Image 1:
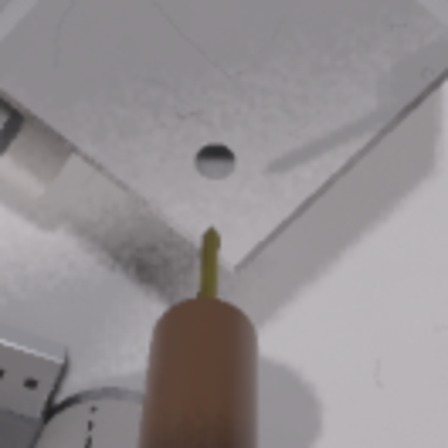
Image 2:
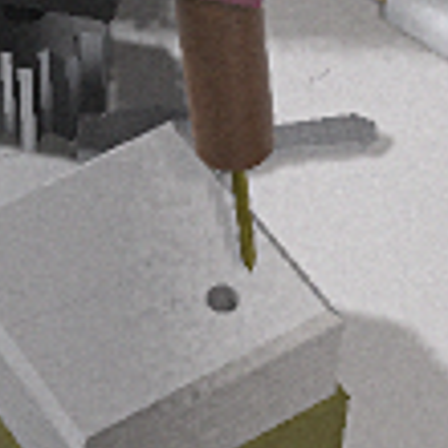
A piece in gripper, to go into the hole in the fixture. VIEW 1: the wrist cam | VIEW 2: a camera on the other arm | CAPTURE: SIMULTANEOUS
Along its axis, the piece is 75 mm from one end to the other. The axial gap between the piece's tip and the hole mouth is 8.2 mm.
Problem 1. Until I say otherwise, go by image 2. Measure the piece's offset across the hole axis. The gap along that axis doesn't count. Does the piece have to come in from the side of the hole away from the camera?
No
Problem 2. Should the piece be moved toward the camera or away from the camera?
away from the camera
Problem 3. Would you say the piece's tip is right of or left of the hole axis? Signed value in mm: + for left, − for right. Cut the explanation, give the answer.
-3.6
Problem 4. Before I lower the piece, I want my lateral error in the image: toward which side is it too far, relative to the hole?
The right.
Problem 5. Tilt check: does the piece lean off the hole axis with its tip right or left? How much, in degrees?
right, 6.7 degrees
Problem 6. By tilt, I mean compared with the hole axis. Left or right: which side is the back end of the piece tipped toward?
Left
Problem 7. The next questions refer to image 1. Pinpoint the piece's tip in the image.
[211, 226]
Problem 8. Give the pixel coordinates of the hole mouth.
[215, 161]
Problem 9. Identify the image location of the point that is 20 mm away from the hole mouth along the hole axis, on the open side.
[210, 256]
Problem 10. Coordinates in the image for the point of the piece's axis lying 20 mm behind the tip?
[206, 310]
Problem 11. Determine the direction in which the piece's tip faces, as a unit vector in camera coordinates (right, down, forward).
[0.02, -0.34, 0.94]
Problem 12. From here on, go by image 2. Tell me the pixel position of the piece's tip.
[250, 271]
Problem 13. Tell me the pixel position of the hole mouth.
[222, 298]
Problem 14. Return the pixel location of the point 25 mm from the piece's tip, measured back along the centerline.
[236, 152]
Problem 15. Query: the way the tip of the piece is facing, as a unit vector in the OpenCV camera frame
[0.09, 0.63, 0.77]
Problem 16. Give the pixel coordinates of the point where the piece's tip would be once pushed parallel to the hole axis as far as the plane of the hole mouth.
[247, 305]
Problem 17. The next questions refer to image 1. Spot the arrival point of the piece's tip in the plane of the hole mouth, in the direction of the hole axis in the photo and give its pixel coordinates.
[213, 189]
